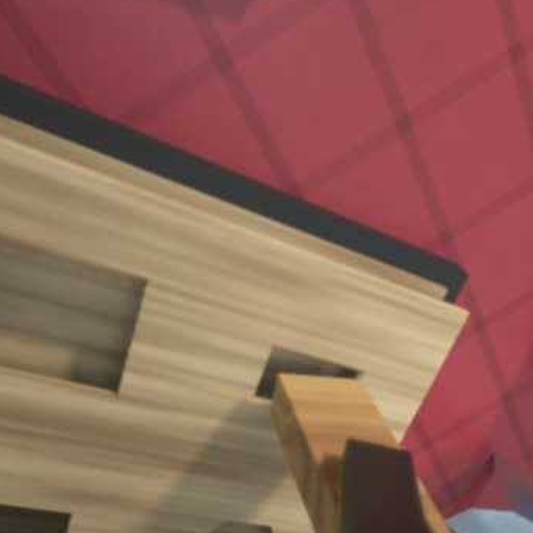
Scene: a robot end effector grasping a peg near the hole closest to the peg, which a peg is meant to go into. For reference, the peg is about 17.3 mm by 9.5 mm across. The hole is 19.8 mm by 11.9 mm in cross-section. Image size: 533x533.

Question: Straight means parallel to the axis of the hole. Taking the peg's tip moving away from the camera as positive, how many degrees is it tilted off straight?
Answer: -3°

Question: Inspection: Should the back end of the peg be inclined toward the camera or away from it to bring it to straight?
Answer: The back end should be inclined 3° toward the camera.

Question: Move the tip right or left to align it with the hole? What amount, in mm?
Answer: left, 0.4 mm

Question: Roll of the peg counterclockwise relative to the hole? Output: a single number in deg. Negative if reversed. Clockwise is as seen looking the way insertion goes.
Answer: 10

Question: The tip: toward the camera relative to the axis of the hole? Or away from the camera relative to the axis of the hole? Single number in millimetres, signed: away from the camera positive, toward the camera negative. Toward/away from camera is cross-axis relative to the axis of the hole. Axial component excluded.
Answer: -0.4

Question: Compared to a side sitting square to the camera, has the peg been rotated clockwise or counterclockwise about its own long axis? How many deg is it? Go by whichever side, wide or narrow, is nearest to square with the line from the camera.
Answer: clockwise, 35°
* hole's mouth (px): [308, 386]
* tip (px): [315, 397]
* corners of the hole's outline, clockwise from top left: [273, 348], [361, 373], [338, 420], [253, 400]
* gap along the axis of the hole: 5.2 mm
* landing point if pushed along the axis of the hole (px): [309, 384]
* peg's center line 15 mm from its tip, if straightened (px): [335, 438]
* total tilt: 3°
